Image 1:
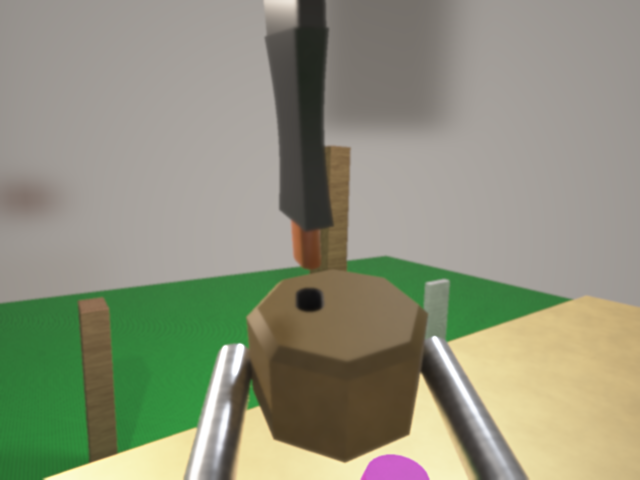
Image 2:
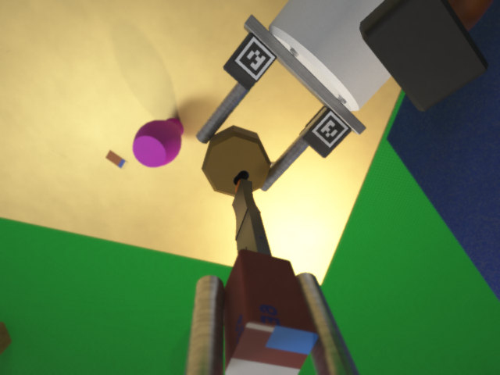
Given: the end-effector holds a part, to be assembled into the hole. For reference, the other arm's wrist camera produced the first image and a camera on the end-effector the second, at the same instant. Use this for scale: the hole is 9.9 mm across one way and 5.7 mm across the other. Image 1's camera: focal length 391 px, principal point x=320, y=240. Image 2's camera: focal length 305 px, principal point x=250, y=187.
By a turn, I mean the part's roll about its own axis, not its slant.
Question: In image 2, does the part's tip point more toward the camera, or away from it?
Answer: Away
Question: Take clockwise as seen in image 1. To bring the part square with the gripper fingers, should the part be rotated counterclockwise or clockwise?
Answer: Counterclockwise
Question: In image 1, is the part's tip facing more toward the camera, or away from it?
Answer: Away
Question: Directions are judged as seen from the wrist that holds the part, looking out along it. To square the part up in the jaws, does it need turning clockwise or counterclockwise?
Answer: Counterclockwise
